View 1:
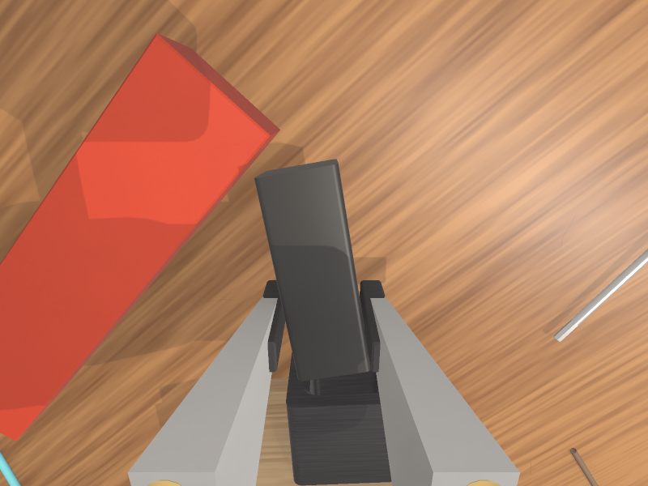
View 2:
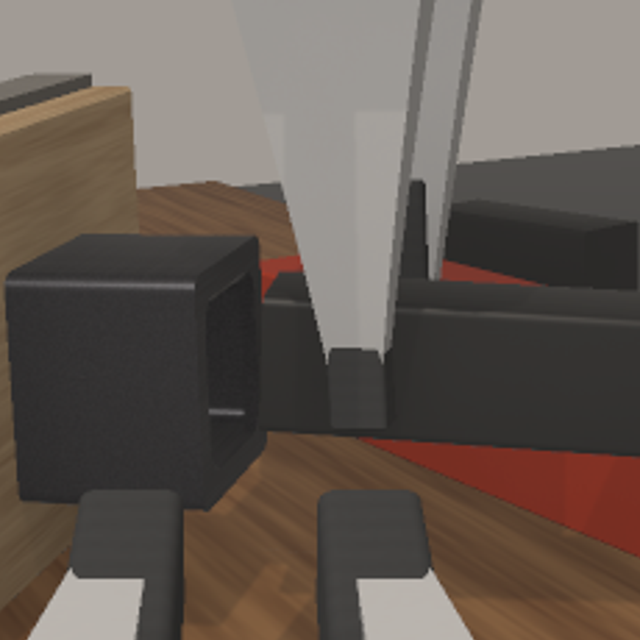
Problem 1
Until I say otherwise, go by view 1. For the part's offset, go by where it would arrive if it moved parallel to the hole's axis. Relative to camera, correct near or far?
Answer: Far
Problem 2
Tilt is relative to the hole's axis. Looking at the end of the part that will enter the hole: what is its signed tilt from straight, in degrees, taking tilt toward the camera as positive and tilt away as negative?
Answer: 4°
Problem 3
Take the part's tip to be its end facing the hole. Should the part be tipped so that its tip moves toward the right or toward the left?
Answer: Its tip should move toward the left.
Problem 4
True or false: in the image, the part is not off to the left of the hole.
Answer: False
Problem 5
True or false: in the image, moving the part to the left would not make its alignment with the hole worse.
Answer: False
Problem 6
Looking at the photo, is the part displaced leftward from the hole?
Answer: Yes
